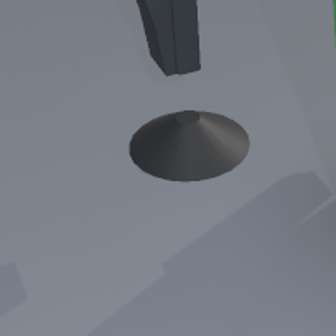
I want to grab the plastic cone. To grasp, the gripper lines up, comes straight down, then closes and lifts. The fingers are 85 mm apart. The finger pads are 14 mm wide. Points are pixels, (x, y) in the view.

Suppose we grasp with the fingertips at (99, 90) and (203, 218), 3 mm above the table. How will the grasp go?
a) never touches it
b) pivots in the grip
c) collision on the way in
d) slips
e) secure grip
d
